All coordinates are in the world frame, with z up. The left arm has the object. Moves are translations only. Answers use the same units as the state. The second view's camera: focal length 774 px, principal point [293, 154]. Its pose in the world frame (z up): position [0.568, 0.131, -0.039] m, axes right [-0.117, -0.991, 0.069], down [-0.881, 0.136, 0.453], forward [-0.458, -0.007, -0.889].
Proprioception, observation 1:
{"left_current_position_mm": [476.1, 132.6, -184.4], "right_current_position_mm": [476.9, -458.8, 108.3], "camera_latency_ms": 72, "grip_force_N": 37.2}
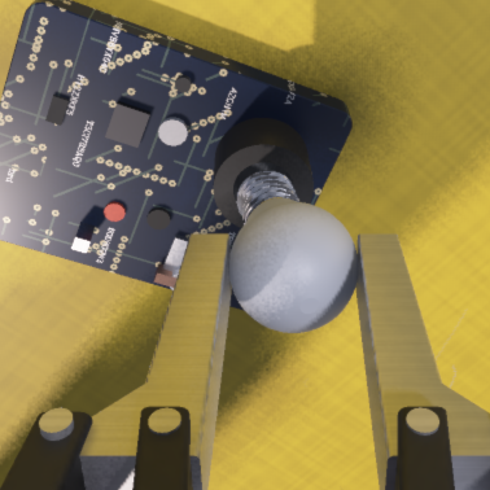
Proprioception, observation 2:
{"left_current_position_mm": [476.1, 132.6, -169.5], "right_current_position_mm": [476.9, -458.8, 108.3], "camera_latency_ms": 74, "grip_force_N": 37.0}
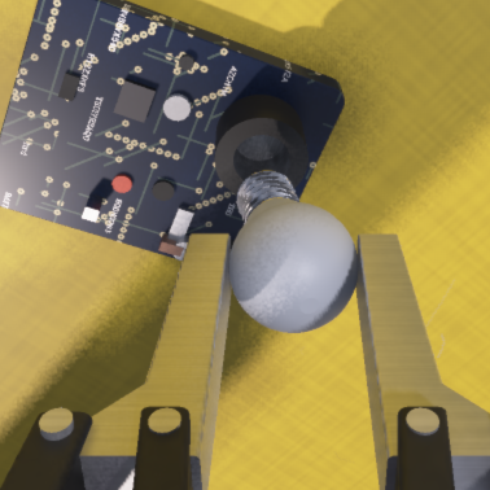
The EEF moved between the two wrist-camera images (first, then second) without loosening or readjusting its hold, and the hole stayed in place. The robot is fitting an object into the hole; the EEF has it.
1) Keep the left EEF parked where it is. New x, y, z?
[476.1, 132.6, -169.5]
